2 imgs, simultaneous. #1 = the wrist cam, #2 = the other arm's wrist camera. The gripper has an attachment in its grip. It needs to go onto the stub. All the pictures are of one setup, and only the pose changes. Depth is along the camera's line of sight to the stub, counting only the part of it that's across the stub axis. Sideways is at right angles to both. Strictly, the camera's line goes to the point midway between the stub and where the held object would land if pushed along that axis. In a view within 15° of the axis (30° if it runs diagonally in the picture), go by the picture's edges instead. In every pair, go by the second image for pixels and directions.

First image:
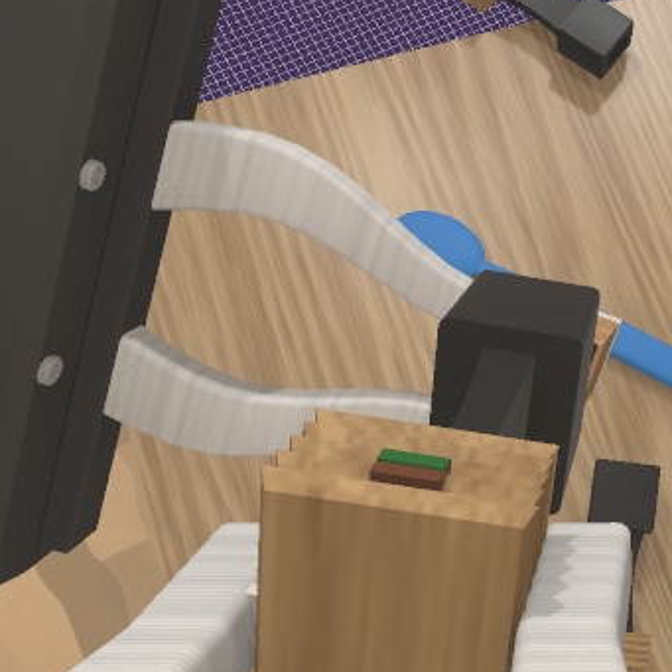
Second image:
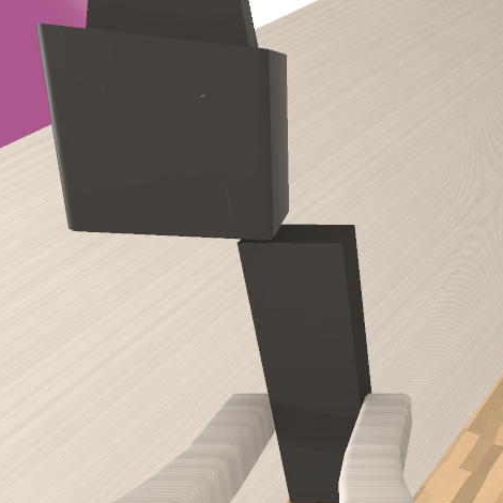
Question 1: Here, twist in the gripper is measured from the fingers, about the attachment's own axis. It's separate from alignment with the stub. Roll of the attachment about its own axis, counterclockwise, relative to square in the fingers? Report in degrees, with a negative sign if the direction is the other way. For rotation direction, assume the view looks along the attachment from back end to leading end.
-10
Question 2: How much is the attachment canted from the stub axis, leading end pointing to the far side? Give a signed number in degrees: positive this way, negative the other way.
-3
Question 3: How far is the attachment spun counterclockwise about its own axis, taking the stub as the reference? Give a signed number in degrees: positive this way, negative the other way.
+11
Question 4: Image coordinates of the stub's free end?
(298, 233)
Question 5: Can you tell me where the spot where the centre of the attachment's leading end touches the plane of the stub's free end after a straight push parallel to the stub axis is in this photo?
(196, 234)
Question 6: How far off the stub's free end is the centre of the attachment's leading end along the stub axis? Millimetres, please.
2.3 mm

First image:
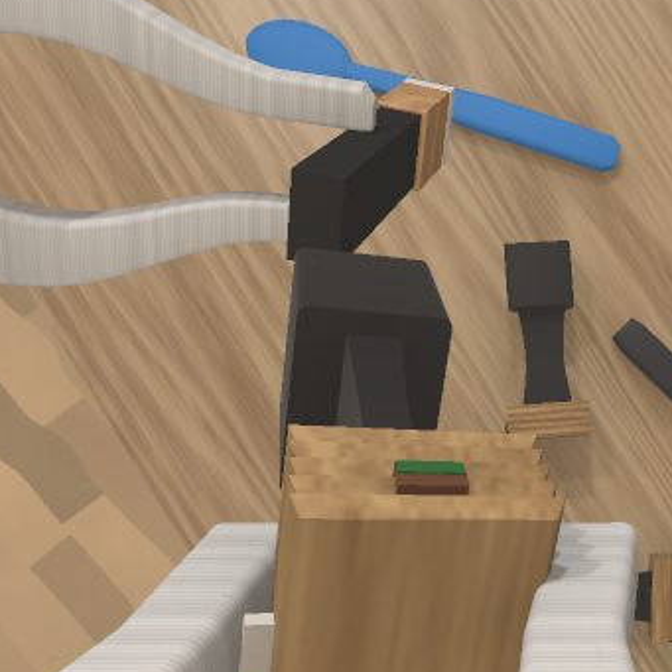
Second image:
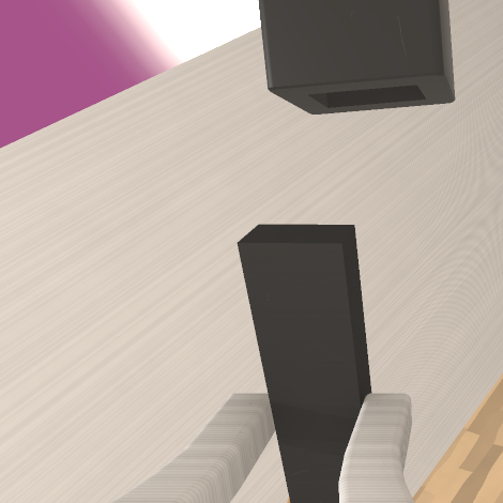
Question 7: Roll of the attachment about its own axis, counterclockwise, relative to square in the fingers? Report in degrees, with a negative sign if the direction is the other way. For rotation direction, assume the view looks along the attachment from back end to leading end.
-14
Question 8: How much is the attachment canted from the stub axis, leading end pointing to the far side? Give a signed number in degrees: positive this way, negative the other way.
-19
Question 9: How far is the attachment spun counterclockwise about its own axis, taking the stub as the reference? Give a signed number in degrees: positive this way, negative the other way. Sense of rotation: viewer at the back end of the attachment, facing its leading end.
-1
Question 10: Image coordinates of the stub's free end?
(298, 233)
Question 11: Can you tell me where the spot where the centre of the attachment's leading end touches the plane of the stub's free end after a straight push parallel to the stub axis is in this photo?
(378, 209)
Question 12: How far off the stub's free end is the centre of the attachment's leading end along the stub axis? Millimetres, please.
18.1 mm

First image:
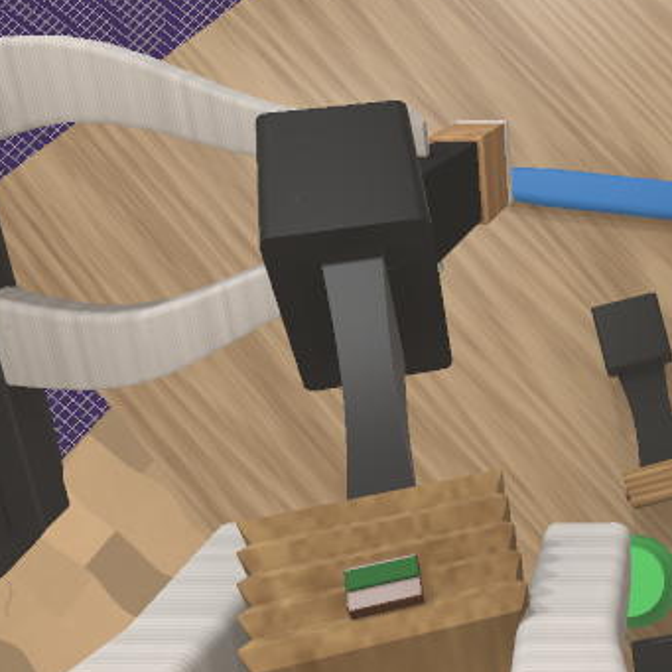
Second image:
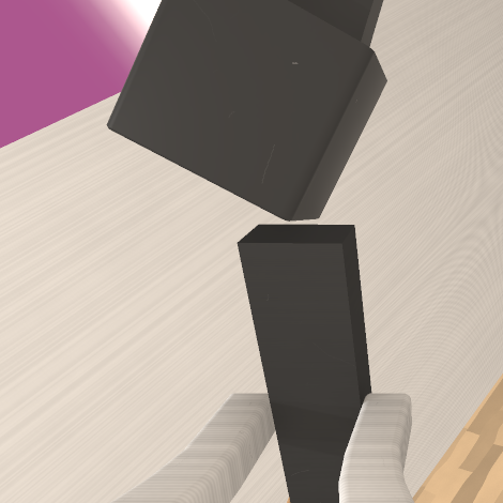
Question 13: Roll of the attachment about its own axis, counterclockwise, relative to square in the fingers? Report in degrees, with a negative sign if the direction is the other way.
-5
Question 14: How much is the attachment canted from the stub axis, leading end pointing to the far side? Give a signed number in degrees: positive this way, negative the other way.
-6
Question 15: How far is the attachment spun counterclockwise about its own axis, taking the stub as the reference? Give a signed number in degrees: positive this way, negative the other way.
0
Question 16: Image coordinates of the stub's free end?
(298, 233)
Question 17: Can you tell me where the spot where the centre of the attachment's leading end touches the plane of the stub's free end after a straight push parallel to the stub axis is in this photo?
(236, 234)
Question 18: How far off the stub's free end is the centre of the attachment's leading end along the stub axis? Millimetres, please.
8.4 mm

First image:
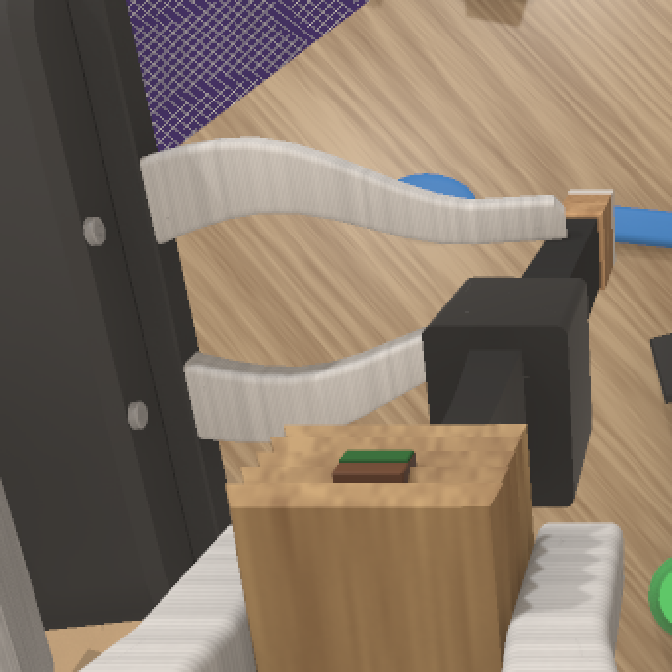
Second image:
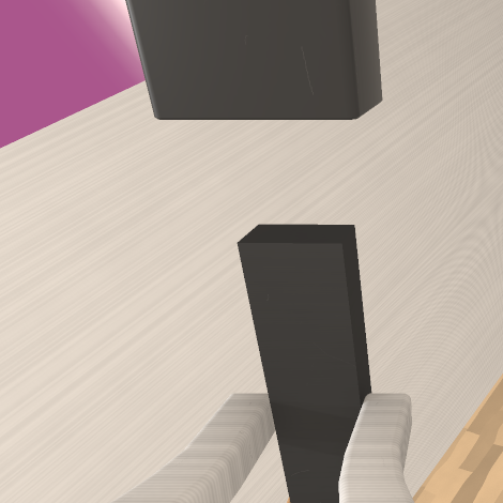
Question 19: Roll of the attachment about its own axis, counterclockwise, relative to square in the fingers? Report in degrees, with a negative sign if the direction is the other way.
0
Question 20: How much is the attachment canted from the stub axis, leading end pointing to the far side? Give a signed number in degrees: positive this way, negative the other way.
0
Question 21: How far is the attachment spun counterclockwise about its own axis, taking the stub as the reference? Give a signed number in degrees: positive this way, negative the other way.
0
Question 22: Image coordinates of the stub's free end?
(298, 233)
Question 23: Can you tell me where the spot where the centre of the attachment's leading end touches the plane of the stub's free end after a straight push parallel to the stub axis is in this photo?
(298, 233)
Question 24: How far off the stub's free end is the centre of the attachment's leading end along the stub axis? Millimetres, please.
17.8 mm

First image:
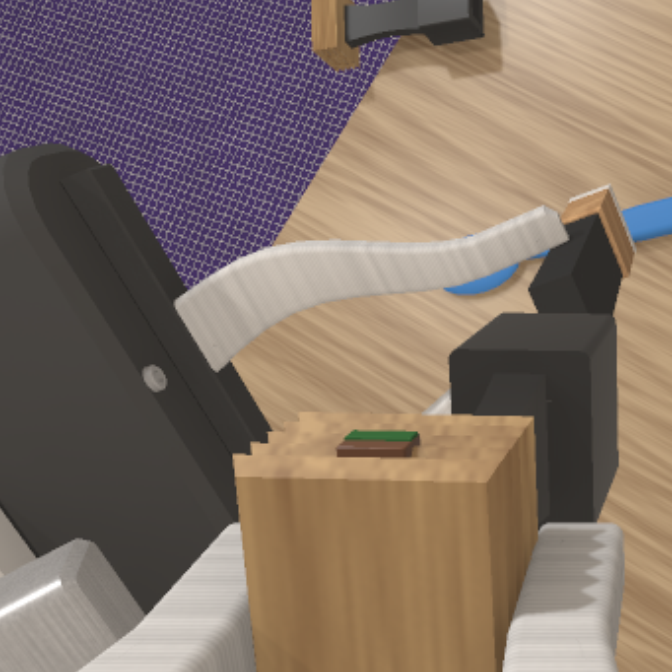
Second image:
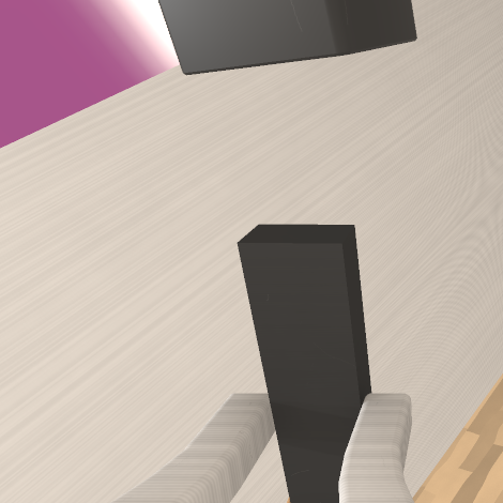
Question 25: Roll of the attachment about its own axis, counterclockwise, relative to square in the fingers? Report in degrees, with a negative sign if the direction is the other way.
0
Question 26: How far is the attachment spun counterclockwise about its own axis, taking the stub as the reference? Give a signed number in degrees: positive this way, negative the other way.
-20
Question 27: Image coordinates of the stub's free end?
(298, 233)
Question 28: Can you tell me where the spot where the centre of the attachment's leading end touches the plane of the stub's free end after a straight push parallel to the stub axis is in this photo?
(326, 233)
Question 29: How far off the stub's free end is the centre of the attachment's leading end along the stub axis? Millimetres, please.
24.3 mm
